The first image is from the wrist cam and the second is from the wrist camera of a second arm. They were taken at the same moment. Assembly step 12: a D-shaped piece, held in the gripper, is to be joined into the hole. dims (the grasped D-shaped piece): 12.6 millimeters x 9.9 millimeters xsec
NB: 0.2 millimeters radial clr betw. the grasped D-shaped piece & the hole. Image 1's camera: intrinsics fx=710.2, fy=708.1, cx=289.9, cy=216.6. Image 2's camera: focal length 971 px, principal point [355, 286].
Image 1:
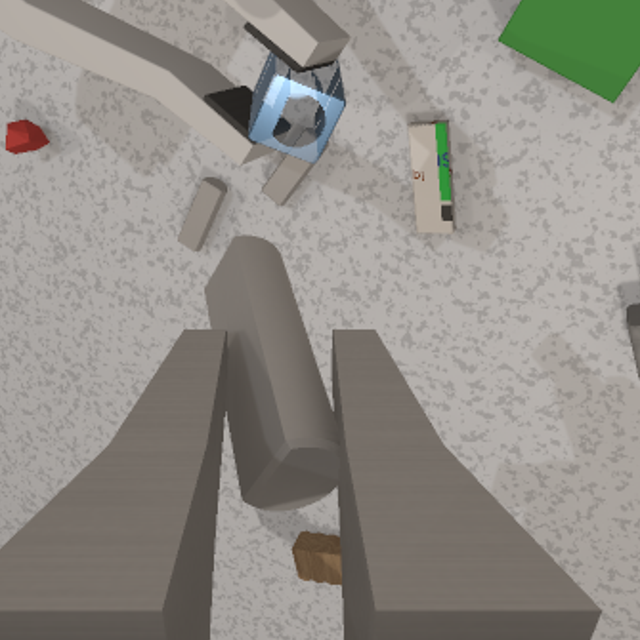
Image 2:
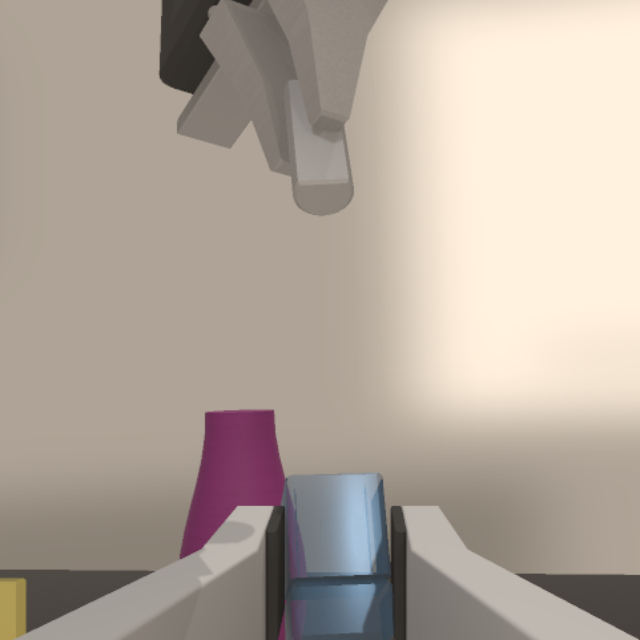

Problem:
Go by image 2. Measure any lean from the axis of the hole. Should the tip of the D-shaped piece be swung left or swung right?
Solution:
It should be swung left.
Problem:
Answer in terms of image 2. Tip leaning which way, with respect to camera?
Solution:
Toward the camera.
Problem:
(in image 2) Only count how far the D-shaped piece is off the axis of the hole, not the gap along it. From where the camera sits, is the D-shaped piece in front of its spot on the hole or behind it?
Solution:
in front
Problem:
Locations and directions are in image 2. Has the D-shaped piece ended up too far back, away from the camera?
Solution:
No
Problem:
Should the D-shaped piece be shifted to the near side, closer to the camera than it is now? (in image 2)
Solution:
No
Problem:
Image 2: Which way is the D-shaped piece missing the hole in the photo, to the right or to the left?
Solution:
It's missing it to the right.
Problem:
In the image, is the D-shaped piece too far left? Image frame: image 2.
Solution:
No
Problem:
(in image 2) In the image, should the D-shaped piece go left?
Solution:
Yes
